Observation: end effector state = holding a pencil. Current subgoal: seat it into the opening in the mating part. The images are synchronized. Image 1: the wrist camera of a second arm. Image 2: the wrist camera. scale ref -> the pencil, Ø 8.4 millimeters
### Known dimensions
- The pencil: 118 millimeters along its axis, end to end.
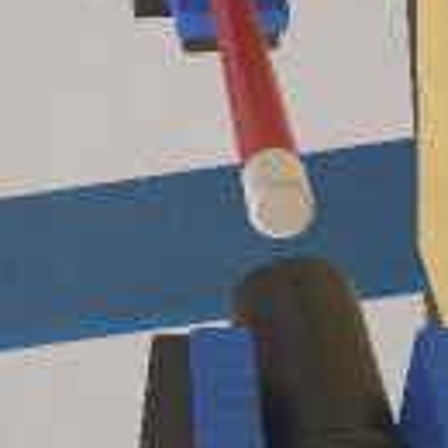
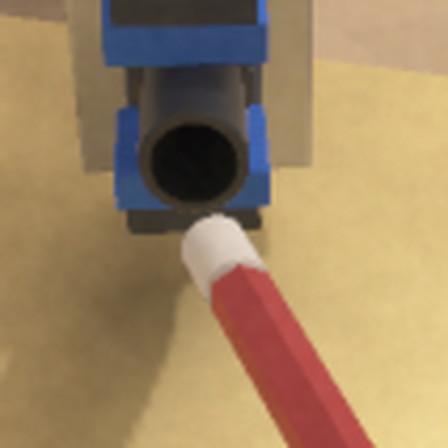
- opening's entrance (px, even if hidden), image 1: (290,301)
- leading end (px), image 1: (282,211)
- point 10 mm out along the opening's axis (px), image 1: (276,241)
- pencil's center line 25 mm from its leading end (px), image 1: (264,137)
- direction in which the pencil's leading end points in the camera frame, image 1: [-0.02, 0.37, -0.93]
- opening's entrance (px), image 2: (194,164)
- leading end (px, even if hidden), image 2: (210,240)
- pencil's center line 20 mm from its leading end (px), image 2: (262,330)
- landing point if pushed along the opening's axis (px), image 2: (208,178)
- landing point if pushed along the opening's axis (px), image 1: (307,310)
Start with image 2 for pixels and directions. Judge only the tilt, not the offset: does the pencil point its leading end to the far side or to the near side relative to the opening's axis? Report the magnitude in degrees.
4.9 degrees to the near side
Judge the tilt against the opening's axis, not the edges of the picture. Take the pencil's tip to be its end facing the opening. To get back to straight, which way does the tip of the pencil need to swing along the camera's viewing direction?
Away from the camera
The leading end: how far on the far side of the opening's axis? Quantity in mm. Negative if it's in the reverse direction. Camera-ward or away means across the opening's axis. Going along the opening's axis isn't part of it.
2.1
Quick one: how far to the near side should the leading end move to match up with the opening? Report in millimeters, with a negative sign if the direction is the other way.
2.1
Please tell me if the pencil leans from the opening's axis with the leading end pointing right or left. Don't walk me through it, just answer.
left
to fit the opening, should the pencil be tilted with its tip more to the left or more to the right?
right
